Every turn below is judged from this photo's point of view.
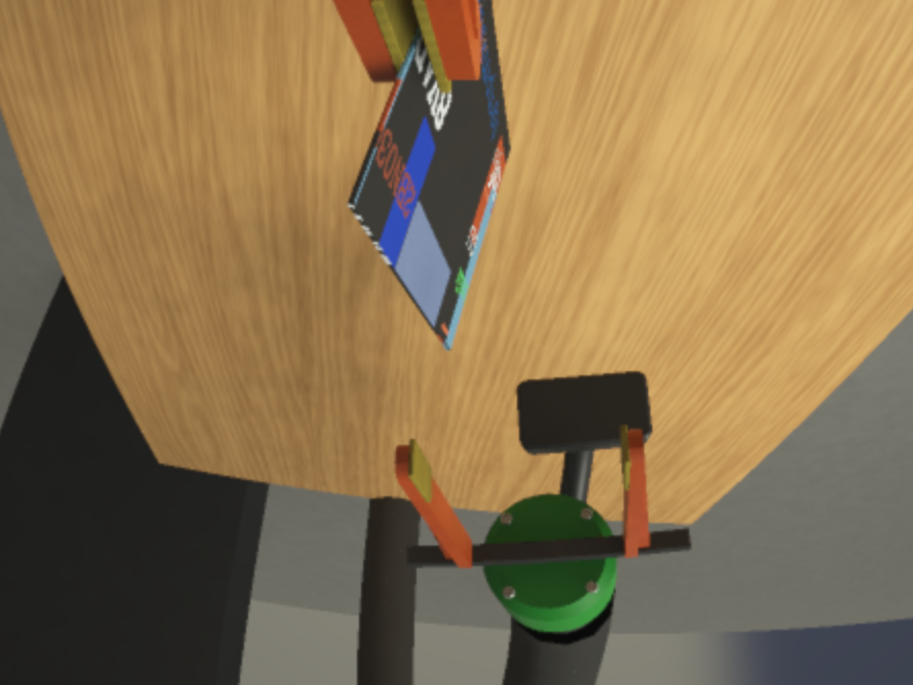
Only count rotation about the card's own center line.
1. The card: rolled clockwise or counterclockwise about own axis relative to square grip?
Clockwise
